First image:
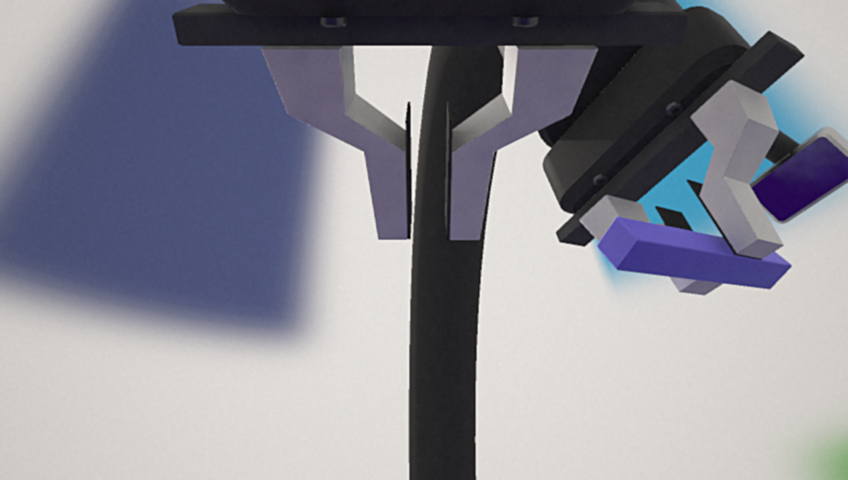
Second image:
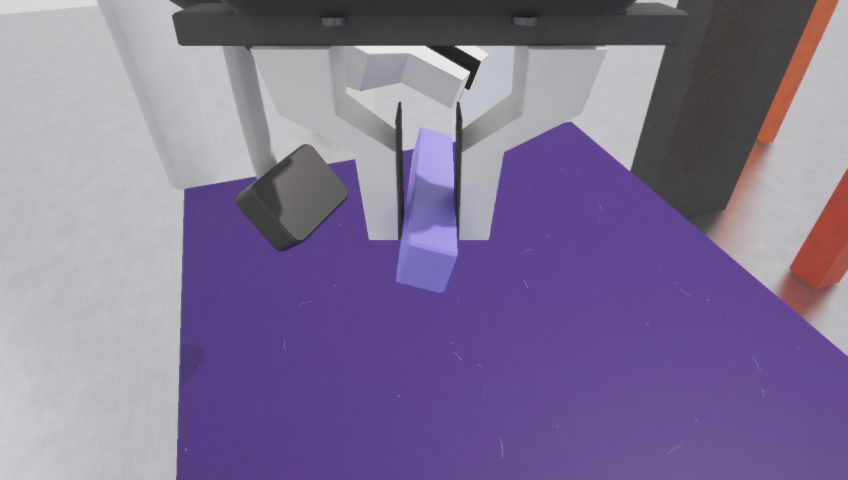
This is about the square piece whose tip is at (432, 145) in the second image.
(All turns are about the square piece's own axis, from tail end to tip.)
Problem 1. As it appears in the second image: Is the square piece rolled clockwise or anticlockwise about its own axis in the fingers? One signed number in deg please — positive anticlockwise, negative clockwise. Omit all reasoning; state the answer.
-15
